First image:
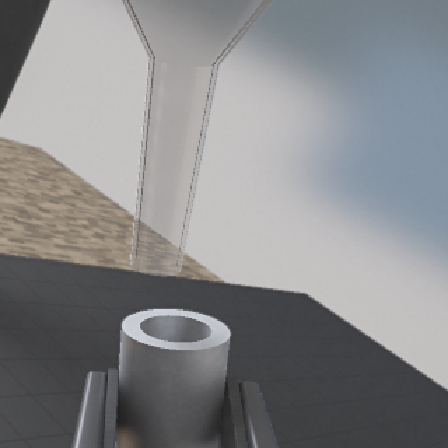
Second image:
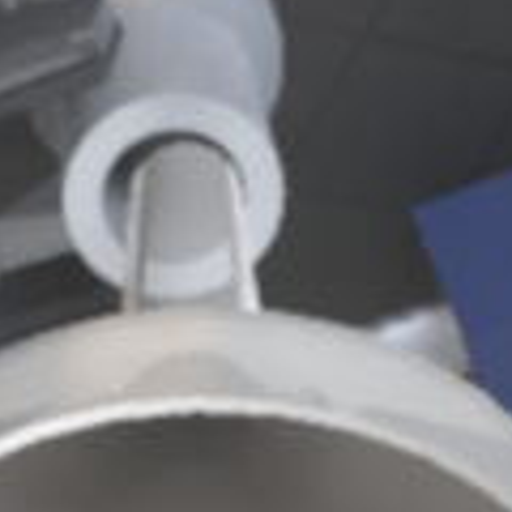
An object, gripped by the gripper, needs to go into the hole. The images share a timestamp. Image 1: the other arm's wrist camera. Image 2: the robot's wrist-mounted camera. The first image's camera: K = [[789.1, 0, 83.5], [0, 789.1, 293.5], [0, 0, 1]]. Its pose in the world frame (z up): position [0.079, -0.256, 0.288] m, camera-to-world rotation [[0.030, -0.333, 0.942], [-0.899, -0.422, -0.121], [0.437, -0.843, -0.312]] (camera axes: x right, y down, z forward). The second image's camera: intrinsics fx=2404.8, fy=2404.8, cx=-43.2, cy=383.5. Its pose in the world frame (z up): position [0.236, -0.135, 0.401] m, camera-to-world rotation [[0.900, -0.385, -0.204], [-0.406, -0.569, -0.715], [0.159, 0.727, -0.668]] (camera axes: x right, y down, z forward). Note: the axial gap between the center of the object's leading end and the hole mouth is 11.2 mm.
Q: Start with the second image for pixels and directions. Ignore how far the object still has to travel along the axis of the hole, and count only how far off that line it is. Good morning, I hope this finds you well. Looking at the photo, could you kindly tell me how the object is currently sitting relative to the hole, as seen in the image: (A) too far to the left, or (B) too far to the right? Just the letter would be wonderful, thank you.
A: B
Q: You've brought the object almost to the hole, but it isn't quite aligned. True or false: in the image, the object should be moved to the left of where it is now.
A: True
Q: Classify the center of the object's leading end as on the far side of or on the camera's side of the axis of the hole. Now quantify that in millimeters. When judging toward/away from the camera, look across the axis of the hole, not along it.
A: camera's side, 5 mm
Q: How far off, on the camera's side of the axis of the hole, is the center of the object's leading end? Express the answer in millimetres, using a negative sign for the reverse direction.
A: 5
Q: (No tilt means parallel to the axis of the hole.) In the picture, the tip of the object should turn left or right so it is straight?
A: left
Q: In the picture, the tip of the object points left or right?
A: right
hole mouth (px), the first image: (175, 328)
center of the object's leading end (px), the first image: (155, 266)
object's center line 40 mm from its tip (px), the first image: (186, 39)
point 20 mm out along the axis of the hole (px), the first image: (184, 223)
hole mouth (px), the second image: (173, 197)
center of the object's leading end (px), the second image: (185, 191)
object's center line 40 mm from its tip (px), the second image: (193, 435)
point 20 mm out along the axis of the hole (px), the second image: (188, 284)
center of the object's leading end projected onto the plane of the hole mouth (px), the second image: (177, 147)
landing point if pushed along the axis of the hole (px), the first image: (151, 322)
